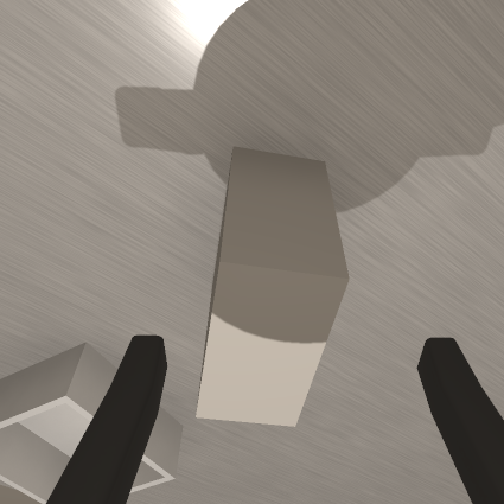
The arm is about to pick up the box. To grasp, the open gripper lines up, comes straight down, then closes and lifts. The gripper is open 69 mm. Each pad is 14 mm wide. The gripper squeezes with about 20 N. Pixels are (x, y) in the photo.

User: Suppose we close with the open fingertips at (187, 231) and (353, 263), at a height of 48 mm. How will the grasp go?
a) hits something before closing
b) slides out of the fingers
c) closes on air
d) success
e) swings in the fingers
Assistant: d
